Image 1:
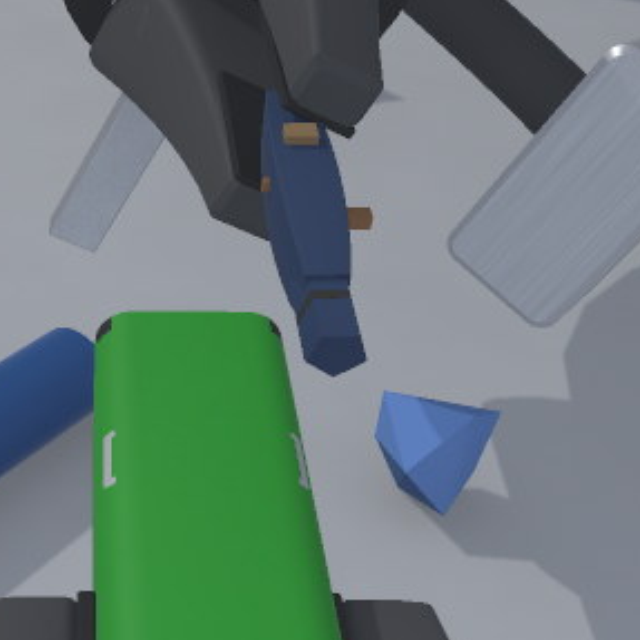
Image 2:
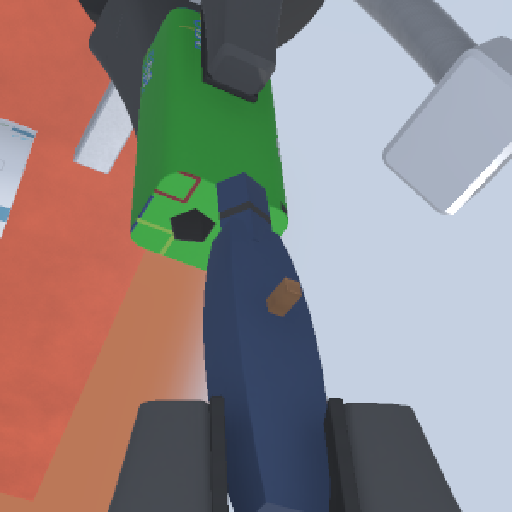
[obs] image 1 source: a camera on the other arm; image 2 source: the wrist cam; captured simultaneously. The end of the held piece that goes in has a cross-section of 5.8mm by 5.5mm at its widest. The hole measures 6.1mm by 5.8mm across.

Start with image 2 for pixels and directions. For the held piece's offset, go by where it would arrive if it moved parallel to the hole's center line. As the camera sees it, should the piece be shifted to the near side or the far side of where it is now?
the far side
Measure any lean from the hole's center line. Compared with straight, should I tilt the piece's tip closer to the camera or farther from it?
Farther from the camera.
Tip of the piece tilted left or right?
Left
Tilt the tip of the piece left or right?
Right
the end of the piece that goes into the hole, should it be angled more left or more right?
right
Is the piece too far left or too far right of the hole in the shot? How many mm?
Right, 6 mm
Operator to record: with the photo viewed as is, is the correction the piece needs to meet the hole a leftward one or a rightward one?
Leftward
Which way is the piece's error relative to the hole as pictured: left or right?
Right
